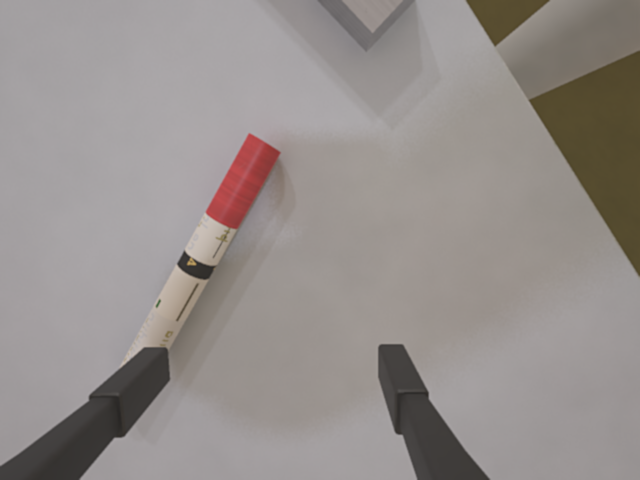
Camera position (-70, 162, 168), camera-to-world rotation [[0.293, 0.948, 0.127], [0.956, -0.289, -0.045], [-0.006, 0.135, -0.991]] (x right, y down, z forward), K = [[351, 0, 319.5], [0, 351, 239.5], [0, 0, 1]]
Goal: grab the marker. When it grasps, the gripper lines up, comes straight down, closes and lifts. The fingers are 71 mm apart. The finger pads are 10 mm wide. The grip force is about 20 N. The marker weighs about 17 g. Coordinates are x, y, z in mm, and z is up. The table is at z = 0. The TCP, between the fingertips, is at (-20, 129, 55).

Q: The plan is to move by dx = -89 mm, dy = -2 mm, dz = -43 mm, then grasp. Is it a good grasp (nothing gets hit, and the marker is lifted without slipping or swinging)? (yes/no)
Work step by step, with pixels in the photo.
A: Open fingertips: (135, 130) and (300, 127)
Their height above the table: 12 mm
Way in: clear.
The fingers overlap it by 4 mm from their tips.
They only catch its edge, so the first finger pushes it aside.
Answer: no

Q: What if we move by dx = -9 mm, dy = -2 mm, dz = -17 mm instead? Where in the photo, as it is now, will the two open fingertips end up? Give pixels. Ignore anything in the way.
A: (176, 323) and (359, 321)

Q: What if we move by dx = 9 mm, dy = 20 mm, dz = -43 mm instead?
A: (256, 325) and (410, 323)
